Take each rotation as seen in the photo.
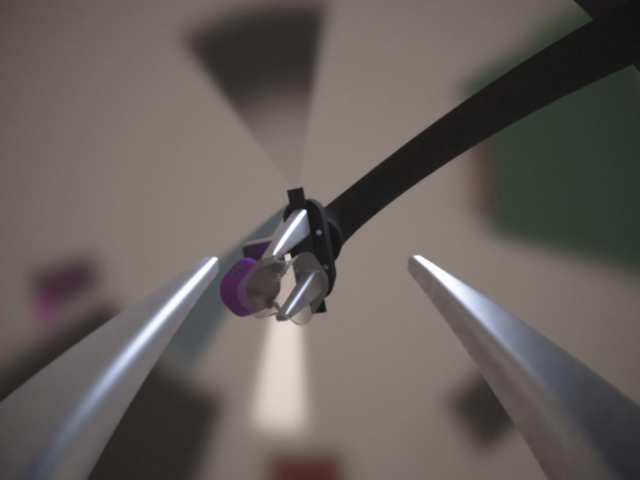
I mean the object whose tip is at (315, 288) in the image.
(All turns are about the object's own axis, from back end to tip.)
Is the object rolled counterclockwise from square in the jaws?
yes
